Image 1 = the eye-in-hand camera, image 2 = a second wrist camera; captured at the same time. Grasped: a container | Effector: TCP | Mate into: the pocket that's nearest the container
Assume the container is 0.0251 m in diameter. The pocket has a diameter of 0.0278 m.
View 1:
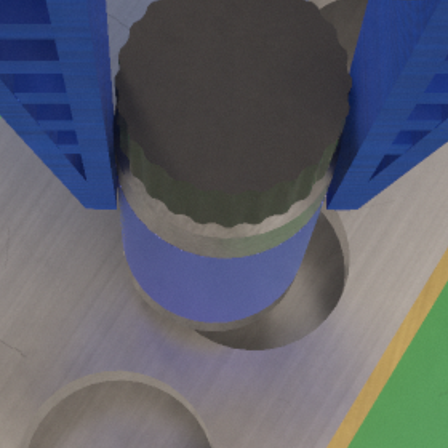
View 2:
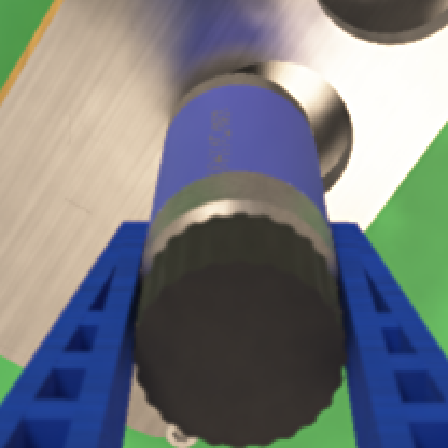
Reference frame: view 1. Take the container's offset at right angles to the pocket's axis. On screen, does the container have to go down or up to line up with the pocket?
Down
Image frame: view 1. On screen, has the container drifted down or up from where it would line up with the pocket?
Up
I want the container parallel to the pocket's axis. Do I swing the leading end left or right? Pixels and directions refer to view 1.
Right
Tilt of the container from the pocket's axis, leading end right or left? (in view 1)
Left
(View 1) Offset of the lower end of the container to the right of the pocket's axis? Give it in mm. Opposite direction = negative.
-6
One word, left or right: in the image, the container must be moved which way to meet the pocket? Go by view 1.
right
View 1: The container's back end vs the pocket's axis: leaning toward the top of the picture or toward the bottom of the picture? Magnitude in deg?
0°
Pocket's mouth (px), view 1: [252, 255]
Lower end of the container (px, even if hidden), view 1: [211, 247]
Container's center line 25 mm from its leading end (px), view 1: [218, 197]
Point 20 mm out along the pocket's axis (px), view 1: [257, 216]
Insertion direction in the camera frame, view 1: [0.06, 0.29, 0.95]
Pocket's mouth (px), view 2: [273, 138]
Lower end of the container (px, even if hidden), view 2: [239, 139]
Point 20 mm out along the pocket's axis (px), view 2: [274, 185]
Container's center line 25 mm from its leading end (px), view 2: [239, 202]
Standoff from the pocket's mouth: 2 mm
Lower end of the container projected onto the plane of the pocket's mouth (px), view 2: [239, 134]
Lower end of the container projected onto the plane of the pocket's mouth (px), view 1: [211, 252]
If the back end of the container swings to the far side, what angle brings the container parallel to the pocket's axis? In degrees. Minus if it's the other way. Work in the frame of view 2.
0
